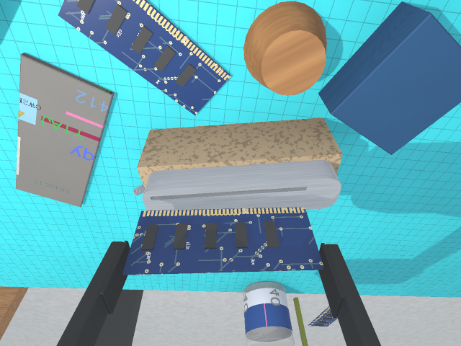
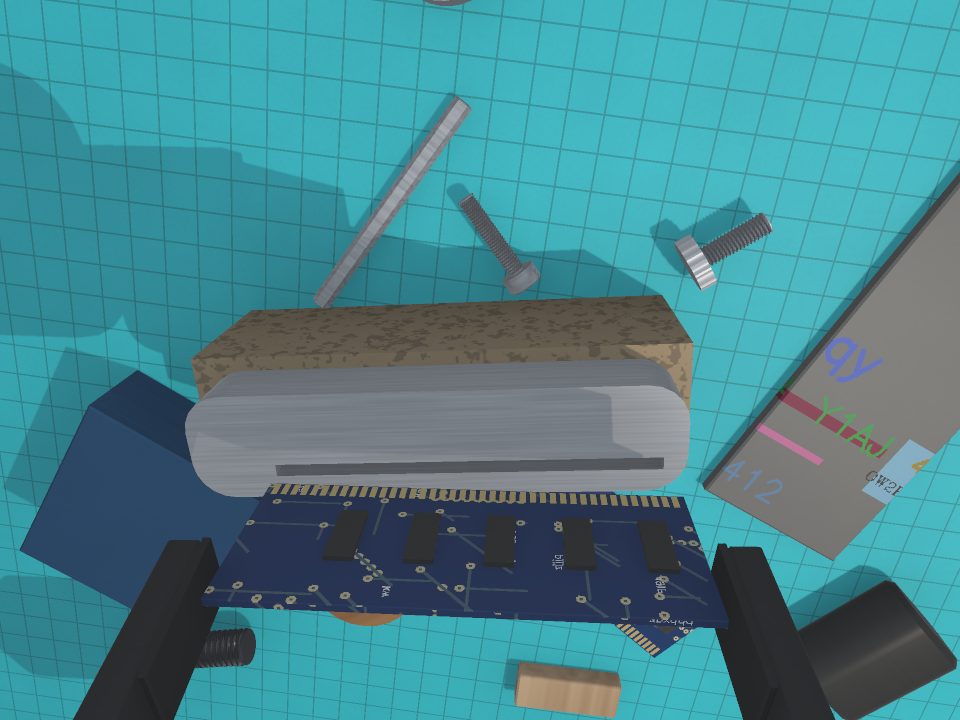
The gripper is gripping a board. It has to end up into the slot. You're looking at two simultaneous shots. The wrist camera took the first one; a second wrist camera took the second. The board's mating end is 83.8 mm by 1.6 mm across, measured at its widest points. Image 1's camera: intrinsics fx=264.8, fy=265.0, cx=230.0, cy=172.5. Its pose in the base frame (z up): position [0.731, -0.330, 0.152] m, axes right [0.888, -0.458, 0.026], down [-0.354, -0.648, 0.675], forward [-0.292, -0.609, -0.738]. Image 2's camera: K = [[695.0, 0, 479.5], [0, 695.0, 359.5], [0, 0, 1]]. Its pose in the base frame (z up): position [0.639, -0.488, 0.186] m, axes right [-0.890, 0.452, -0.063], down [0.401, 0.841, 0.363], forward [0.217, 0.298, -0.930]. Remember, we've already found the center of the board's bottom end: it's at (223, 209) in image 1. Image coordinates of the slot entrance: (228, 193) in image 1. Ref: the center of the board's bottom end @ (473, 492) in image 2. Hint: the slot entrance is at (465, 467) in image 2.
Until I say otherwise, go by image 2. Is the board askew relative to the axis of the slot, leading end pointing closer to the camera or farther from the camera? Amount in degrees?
Closer, 1.4°
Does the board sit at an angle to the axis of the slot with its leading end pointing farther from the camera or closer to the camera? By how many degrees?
Closer, 1.4°
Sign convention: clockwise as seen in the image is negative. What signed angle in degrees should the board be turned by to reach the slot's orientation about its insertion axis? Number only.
3.3
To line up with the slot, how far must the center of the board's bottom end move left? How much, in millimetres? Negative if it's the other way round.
2.5
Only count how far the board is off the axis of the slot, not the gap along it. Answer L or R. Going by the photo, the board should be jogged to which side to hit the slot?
L
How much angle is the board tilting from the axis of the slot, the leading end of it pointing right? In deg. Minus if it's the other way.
-0.3
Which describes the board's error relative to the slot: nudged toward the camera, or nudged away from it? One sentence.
It's nudged toward the camera.
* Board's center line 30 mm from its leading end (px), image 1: (223, 262)
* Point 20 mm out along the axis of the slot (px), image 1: (228, 223)
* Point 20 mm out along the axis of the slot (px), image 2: (457, 519)
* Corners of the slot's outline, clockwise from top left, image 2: (278, 464), (660, 457), (659, 469), (280, 475)
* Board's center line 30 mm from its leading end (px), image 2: (461, 595)
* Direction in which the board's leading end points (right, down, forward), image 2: [0.06, -0.39, 0.92]
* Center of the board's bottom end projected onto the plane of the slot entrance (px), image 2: (477, 465)
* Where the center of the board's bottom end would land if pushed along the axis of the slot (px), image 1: (223, 194)
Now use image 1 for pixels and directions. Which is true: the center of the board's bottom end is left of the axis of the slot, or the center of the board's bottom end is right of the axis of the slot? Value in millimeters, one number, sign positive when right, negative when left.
-2.6
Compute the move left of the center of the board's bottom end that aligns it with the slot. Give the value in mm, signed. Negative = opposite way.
-2.6
